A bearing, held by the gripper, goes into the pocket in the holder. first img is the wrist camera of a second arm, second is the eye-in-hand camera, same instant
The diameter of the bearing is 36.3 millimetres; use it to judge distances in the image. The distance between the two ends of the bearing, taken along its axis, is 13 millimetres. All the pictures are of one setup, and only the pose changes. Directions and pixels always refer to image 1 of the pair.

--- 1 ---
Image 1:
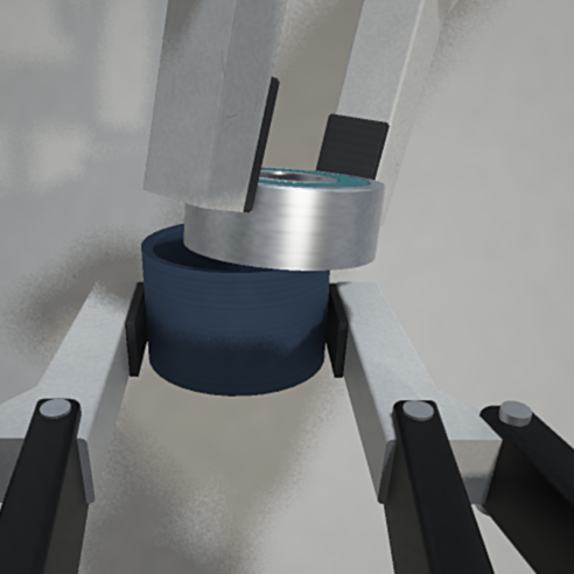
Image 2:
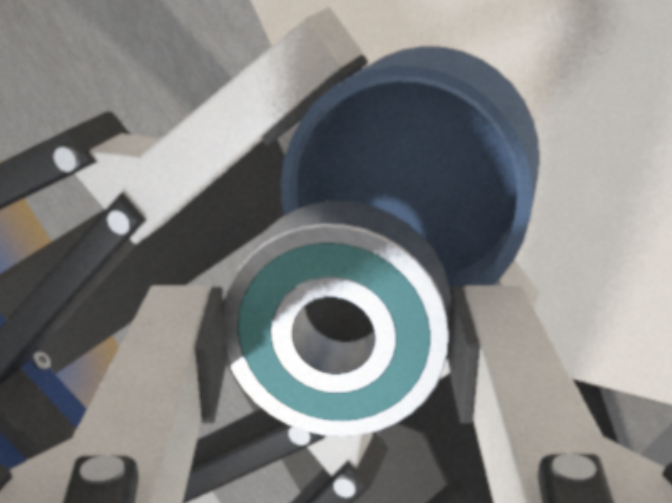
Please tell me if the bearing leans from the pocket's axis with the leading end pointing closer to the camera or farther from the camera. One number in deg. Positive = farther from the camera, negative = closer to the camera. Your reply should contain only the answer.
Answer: -5
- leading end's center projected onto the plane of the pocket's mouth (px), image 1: [278, 268]

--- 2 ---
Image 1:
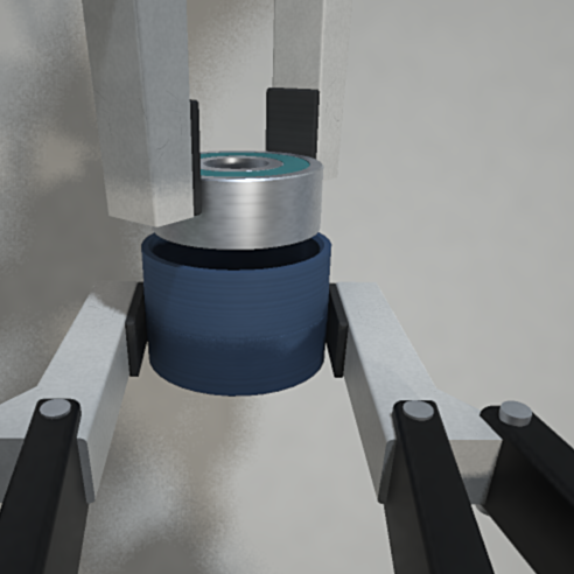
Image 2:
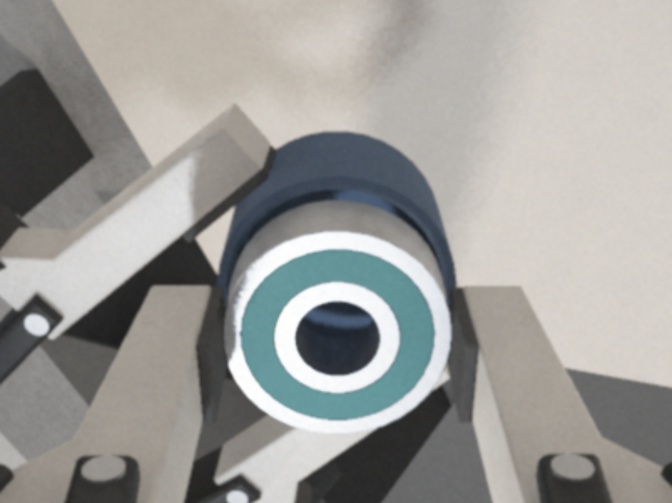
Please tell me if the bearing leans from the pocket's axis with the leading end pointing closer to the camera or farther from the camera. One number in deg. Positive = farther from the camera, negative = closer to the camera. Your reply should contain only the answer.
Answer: 0
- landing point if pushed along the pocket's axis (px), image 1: [236, 242]

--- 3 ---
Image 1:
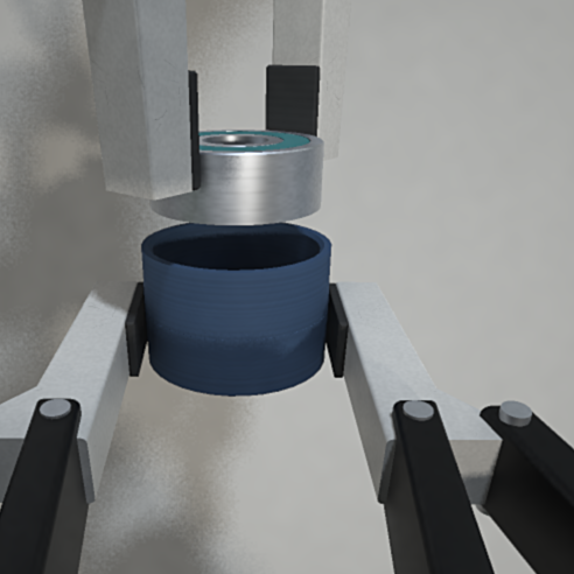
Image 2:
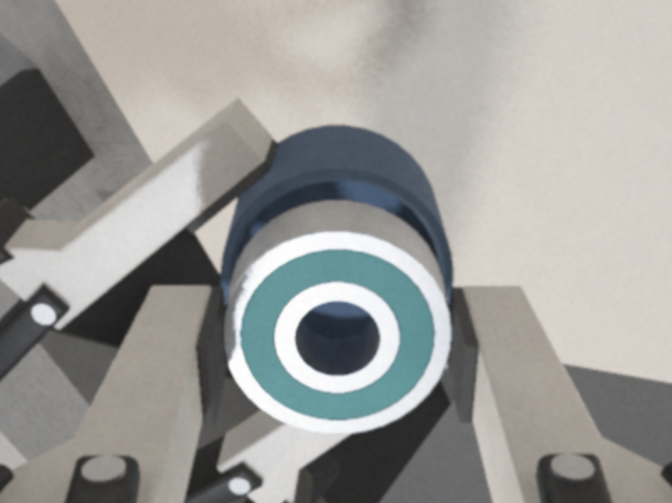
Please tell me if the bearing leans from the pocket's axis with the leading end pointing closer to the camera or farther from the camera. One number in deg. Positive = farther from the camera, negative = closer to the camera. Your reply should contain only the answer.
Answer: 0
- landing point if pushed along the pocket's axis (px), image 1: [235, 242]

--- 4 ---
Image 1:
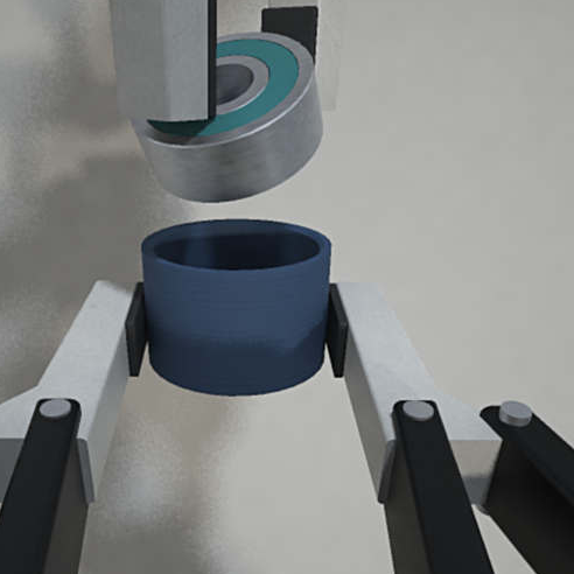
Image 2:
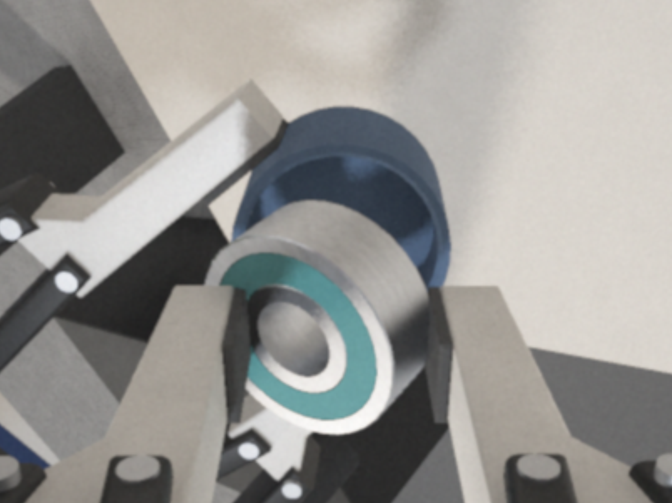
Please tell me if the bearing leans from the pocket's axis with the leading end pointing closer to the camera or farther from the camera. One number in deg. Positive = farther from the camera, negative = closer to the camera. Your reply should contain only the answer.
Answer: 28
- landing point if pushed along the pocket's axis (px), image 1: [235, 242]
